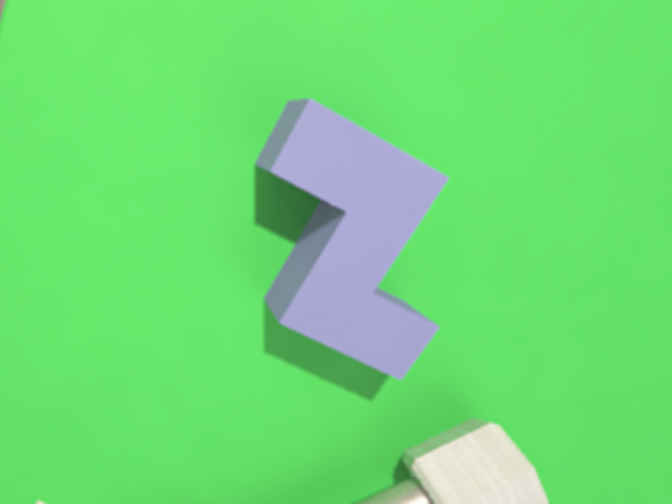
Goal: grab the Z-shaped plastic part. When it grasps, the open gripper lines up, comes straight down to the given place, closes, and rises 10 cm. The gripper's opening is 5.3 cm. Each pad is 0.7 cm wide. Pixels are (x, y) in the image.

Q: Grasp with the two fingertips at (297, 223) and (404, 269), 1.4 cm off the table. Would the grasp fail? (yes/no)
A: no
